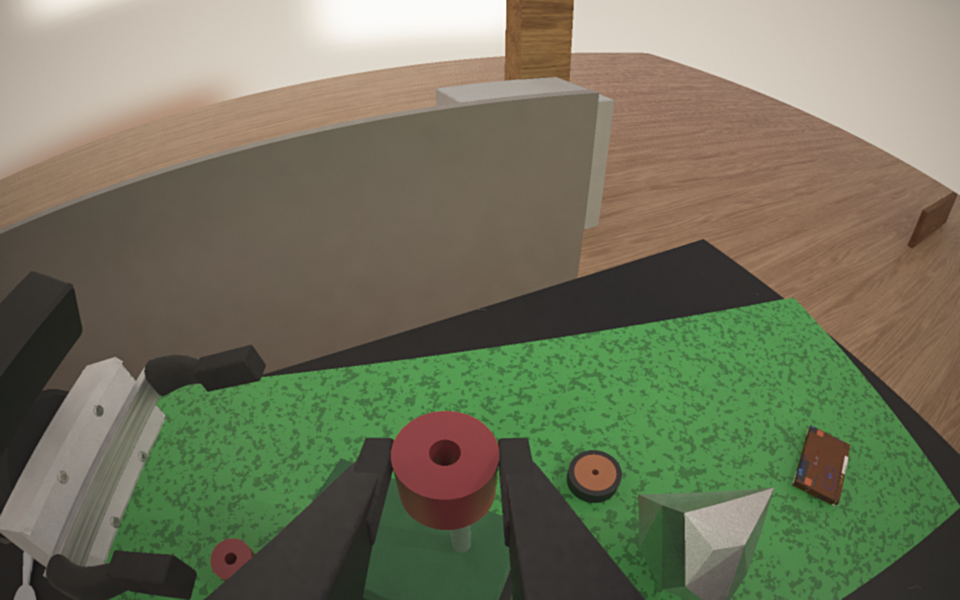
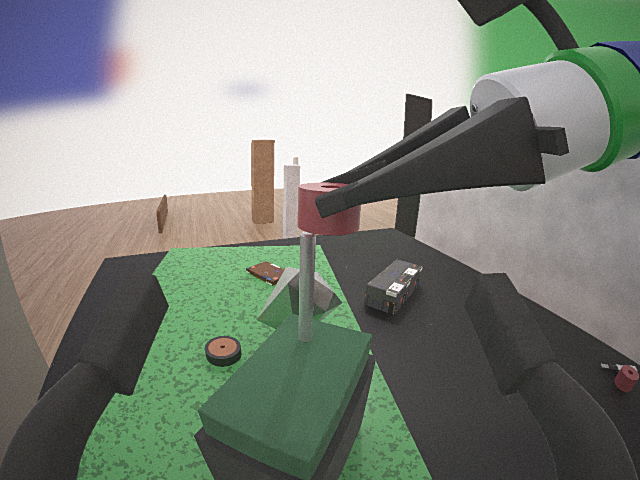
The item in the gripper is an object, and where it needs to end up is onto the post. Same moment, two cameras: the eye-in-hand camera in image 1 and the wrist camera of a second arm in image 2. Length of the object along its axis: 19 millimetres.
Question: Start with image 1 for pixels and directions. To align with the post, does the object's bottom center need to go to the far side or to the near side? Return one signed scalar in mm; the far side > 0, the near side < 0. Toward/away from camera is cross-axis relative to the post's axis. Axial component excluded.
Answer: +9.4
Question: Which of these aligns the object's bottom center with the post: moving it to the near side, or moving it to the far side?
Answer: Far side
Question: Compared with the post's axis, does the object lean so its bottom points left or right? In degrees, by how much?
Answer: Left, 1 degree
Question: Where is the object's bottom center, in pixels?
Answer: (447, 487)
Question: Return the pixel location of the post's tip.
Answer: (455, 467)
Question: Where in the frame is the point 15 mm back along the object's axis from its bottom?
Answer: (445, 460)
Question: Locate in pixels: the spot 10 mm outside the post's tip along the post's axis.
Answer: (453, 450)
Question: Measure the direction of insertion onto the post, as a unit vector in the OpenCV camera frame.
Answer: [0.00, 0.78, 0.62]
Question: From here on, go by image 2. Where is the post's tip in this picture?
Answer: (308, 232)
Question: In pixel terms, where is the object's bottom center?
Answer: (328, 226)
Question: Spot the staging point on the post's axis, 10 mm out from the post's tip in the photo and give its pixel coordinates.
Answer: (308, 212)
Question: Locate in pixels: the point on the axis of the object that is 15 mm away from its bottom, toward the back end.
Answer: (329, 195)
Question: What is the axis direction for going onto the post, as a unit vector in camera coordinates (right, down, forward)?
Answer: [-0.04, 0.94, 0.34]
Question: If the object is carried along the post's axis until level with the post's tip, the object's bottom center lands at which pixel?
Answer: (328, 234)
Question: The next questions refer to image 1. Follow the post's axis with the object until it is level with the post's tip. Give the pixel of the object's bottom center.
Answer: (448, 493)
